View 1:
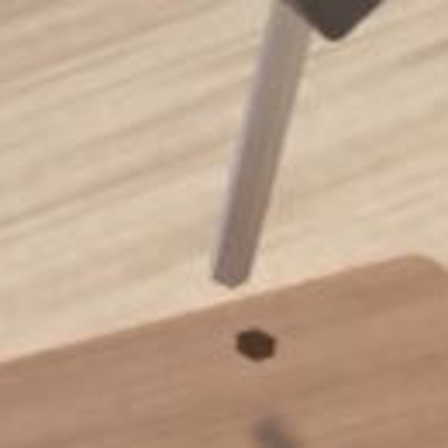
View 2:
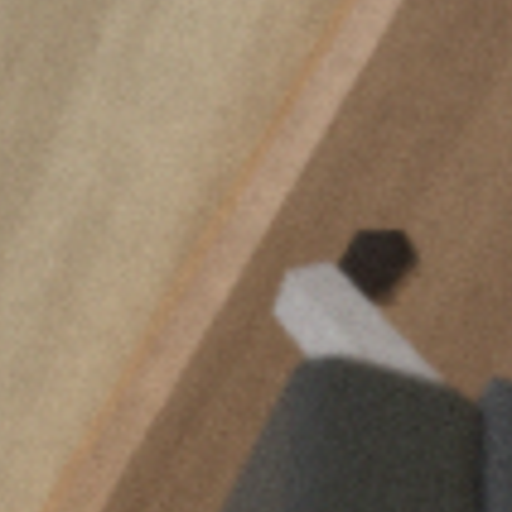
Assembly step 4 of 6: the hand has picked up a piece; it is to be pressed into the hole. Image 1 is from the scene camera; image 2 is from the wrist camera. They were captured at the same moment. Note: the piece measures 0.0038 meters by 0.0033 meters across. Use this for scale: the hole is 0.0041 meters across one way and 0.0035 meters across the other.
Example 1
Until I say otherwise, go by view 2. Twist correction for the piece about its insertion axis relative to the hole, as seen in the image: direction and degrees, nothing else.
clockwise 12°
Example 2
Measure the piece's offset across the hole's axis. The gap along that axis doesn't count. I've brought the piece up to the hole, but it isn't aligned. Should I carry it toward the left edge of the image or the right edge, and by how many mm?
The right edge, 3.7 mm
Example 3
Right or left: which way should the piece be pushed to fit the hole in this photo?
It should be pushed to the right.
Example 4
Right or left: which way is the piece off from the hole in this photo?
It's off to the left.
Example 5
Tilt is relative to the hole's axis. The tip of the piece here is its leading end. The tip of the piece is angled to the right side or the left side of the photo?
It is angled to the left side.
